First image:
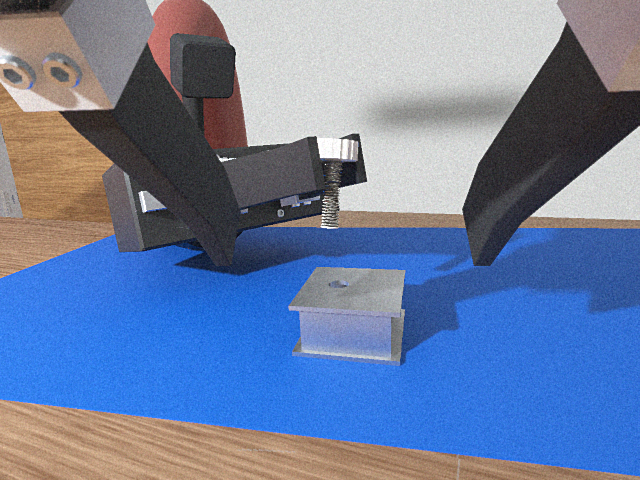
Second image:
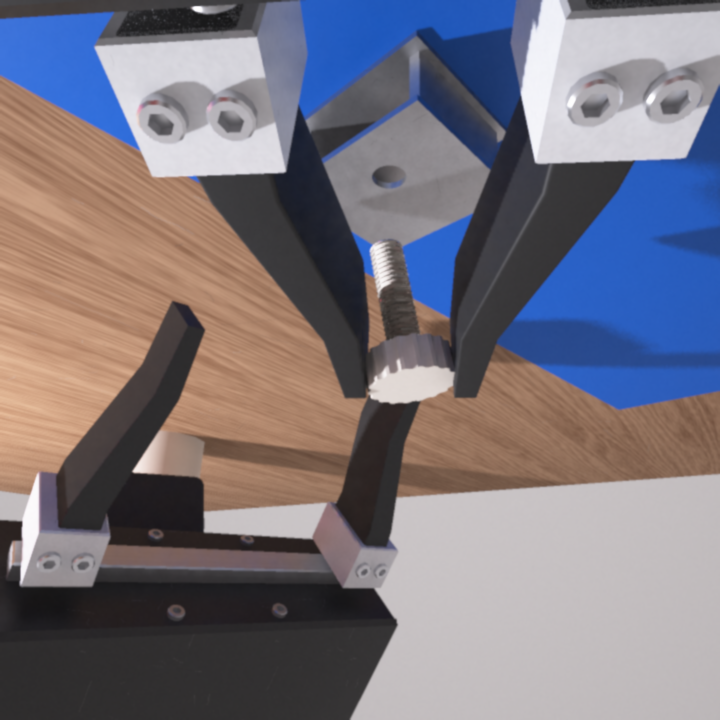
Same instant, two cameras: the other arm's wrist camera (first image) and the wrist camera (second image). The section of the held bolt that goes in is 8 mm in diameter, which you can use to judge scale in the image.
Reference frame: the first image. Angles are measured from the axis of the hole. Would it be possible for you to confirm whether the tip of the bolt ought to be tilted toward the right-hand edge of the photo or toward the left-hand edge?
It ought to be tilted toward the right-hand edge.

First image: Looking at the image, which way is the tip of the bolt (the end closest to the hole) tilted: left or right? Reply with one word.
left

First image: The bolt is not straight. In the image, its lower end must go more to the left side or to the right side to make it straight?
right

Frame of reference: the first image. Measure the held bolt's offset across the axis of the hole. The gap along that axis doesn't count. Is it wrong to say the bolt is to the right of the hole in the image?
Yes

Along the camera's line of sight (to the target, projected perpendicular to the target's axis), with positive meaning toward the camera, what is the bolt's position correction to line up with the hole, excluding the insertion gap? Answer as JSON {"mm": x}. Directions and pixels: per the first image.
{"mm": 3.1}

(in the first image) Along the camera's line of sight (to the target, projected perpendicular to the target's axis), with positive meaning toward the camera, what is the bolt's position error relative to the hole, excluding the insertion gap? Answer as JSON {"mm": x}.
{"mm": -3.1}

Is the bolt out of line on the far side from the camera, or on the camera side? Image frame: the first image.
On the far side from the camera, 3.1 mm.

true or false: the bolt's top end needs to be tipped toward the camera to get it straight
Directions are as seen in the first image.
true
